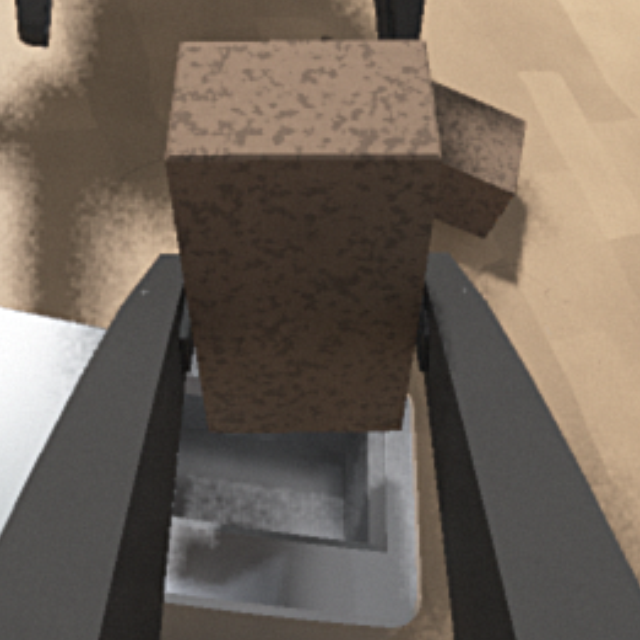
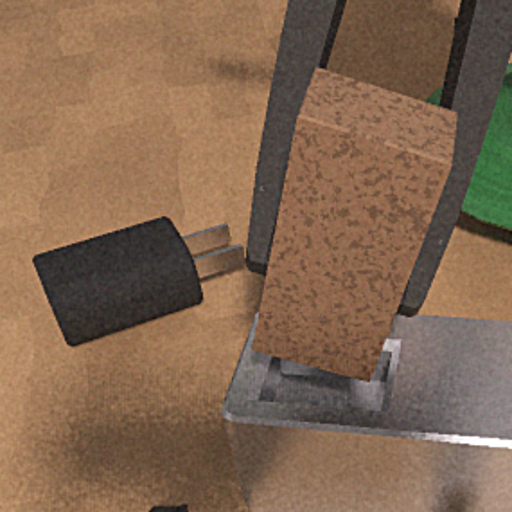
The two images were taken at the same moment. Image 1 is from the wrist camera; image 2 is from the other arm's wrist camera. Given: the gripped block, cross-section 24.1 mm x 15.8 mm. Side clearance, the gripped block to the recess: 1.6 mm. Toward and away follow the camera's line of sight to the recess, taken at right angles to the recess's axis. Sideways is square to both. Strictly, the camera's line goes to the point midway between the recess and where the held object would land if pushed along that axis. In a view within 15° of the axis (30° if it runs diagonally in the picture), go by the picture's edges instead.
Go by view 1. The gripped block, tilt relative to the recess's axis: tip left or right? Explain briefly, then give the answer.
Tip at [304, 379]
30 mm back along its center line: [303, 232]
If it were straight, that would be at [384, 241]
The difference has a component of 73.1 px left
At about 9.41 px/mm, that's 73.1 / 9.41 = 7.8 mm
Its rear end leans asin(7.8 / 30) = 15° that way, so its tip points right
So: Right

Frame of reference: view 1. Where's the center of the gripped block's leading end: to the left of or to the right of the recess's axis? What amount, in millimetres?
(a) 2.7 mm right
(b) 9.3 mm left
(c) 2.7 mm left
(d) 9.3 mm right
c

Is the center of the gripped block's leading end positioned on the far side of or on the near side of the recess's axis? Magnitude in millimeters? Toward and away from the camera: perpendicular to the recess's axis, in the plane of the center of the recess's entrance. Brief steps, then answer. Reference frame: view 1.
View 1: tip at [304, 379], recess at [278, 462]
View 2: tip at [317, 340], recess at [325, 369]
Let g be the gap along the axis, d the offset away from view 1's camera, and s the offset to the right in view 1
s ≈ -2.7 mm
In view 1 it looks 10.8 mm out along the axis: 0.5 g + 0.87 d + 0.02 s = 10.8
In view 2 it looks 5.9 mm out along the axis: 0.73 g - 0.52 d + 0.44 s = 5.9
Solving: g = 13.2 mm, d = 4.9 mm
So: 4.9 mm to the far side
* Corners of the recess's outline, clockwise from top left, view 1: [186, 386], [371, 417], [373, 538], [175, 511]
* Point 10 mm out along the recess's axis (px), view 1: [299, 430]
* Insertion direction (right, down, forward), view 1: [-0.29, 0.62, 0.73]
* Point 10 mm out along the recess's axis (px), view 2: [322, 334]
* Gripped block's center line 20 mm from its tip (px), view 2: [339, 264]
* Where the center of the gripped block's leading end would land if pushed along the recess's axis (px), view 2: [322, 387]
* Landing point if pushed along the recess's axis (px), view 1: [278, 426]

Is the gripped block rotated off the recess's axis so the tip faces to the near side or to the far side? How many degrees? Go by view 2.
4 deg to the far side

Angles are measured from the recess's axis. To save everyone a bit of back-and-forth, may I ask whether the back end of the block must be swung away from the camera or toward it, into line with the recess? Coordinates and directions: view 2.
Away
